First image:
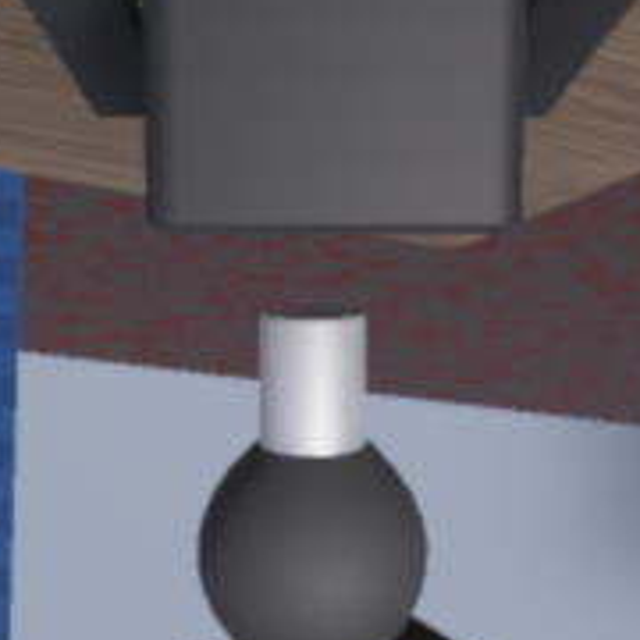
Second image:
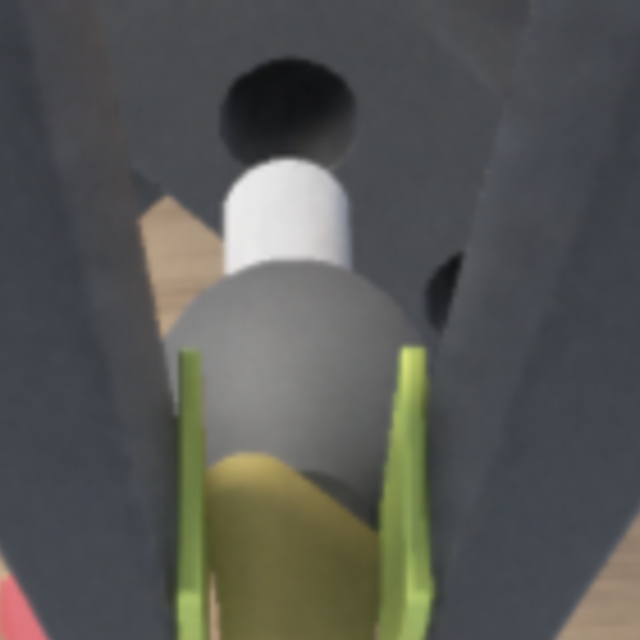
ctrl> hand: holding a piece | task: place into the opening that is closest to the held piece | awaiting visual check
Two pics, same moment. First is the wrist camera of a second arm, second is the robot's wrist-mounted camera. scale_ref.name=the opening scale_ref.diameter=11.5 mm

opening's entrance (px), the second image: [289, 121]
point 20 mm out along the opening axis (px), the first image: [314, 402]
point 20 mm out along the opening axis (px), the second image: [293, 287]
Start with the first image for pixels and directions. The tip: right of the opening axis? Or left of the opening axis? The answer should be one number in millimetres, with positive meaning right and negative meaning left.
0
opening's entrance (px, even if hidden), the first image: [314, 195]
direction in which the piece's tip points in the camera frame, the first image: [0.00, -0.99, -0.14]
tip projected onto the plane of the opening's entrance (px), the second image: [285, 120]
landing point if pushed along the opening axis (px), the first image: [312, 195]
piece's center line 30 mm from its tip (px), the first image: [312, 616]
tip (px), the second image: [287, 211]
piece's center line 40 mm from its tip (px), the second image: [296, 585]
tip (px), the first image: [312, 313]
